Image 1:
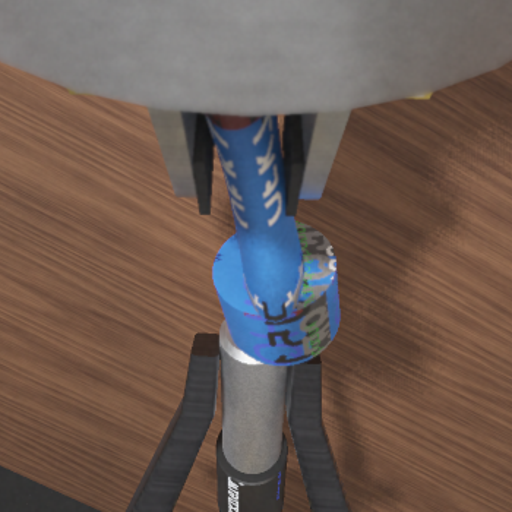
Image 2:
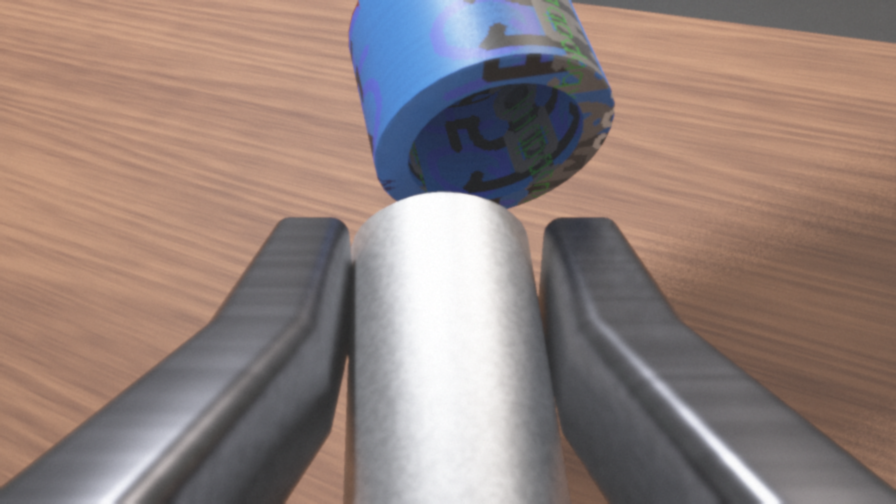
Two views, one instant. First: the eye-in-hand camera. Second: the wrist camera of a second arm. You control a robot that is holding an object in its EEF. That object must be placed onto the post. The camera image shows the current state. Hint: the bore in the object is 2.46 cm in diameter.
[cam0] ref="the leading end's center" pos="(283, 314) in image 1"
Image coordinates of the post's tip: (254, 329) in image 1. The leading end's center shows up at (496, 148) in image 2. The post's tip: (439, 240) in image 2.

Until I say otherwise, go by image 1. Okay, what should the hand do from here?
Swing the object's rear end 9 degrees to the right and 7 degrees away from the viewer, pivoting on its leading end. Move the object 0.009 m to the left and 0.004 m away from the viewer. Then guide it straight on.
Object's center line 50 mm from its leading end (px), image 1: (258, 187)
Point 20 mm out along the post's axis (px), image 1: (255, 283)
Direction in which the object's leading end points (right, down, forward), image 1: [0.17, 0.78, 0.61]
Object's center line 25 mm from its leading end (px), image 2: (454, 22)
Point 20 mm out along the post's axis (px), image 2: (432, 133)
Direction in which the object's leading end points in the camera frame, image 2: [0.22, 0.86, -0.46]
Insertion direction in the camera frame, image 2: [0.06, 0.81, -0.58]
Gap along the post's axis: 0.012 m
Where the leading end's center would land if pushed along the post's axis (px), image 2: (505, 216)
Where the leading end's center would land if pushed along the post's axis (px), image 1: (281, 341)
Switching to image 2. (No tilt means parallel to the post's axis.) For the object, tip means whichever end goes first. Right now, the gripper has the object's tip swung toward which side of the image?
Right
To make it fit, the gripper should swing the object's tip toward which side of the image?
Left
